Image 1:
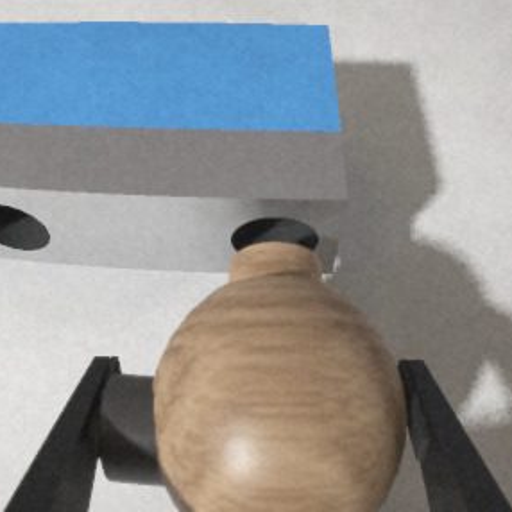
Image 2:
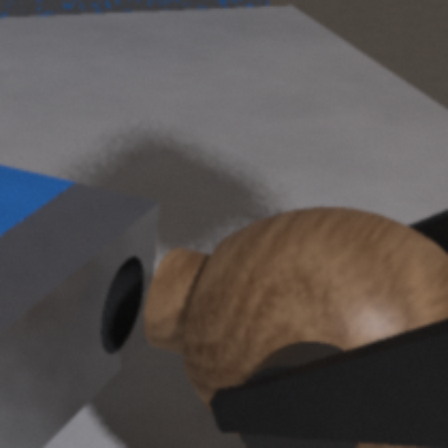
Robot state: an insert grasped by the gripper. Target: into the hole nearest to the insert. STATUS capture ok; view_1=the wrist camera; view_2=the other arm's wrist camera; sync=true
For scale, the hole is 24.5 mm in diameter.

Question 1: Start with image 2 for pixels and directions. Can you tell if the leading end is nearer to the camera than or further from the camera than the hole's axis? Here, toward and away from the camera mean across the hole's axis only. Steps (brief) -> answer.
Image 2: leading end at (164, 296), hole at (123, 305)
Image 1: leading end at (275, 264), hole at (274, 241)
Let g be the gap along the axis, d the offset away from image 2's camera, and s the offset downward in image 2
s ≈ -4.6 mm
In image 2 it looks 8.9 mm out along the axis: 0.93 g + 0.36 d = 8.9
In image 1 it looks 0.1 mm across the axis (right is positive): 0.86 d - 0.51 s = 0.1
Solving: g = 10.6 mm, d = -2.6 mm
=> Nearer
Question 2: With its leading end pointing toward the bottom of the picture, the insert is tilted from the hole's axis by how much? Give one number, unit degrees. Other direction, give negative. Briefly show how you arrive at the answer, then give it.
Leading end at (164, 296)
30 mm back along its center line: (283, 327)
If it were straight, that would be at (283, 327)
The difference has a component of 0.0 px toward the top of the picture
At about 4.44 px/mm, that's 0.0 / 4.44 = 0.0 mm
Its back end leans asin(0.0 / 30) = 0° that way
=> 0
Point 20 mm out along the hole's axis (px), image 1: (275, 305)
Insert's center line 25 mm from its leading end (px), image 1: (276, 353)
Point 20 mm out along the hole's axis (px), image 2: (198, 326)
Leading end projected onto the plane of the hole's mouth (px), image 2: (124, 286)
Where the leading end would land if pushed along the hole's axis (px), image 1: (275, 231)
